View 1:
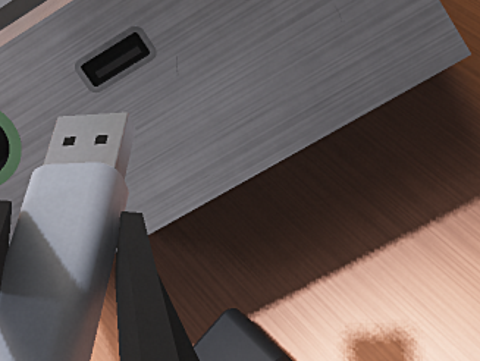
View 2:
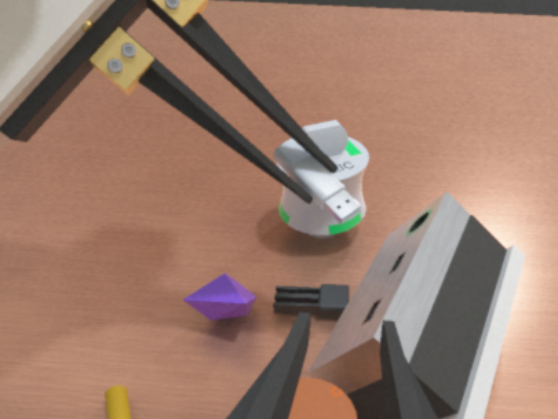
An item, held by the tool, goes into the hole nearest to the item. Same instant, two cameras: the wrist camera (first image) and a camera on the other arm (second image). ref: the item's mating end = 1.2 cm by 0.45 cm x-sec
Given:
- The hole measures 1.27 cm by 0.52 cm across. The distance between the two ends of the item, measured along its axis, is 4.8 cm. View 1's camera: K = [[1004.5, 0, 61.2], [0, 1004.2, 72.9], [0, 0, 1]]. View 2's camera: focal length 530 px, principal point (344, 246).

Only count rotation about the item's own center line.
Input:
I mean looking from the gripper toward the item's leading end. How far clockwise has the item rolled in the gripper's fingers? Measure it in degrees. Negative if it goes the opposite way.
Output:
-22

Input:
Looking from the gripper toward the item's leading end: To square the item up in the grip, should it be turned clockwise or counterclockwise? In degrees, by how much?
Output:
clockwise, 22 degrees
